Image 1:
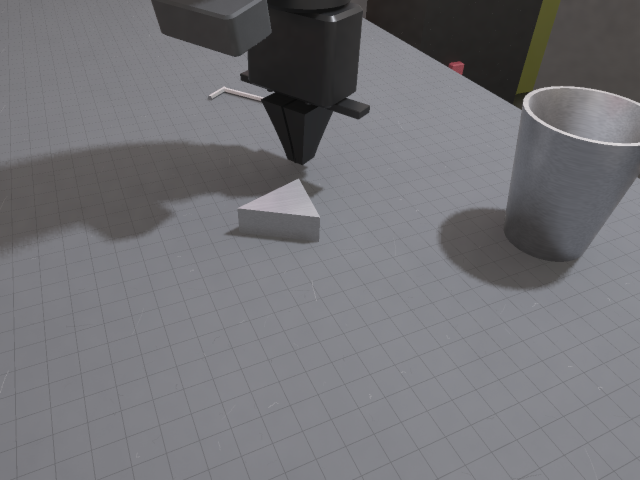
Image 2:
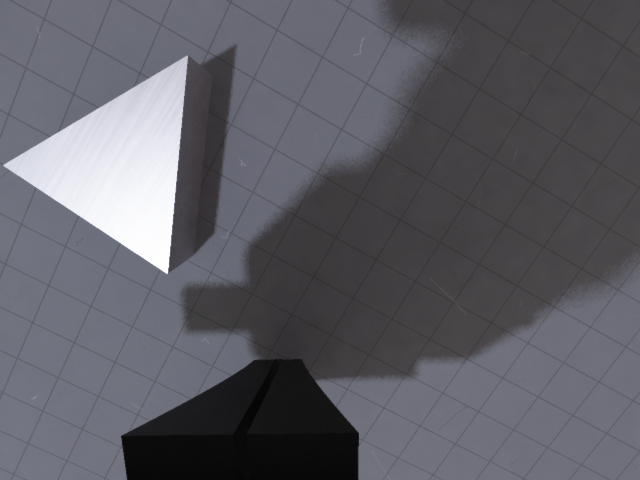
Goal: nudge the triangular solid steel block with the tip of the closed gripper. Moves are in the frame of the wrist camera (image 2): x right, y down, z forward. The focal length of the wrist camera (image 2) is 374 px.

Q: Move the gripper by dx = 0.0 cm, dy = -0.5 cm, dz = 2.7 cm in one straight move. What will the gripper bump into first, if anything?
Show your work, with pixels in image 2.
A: Path of the gripper's tip: (279, 381) to (287, 340)
Height above the table: 0.8 cm to -1.9 cm
After 0.9 cm, a finger hits the table at (285, 387).
Answer: The table
